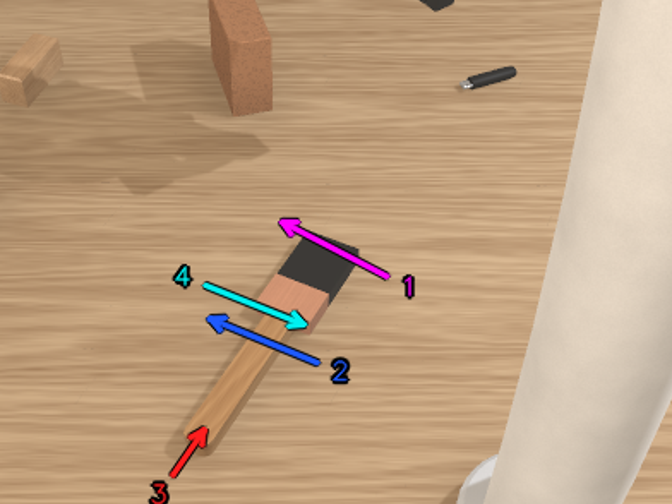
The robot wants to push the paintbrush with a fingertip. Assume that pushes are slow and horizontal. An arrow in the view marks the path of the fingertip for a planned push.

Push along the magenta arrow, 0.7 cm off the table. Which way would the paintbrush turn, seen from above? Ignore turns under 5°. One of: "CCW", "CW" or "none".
CCW
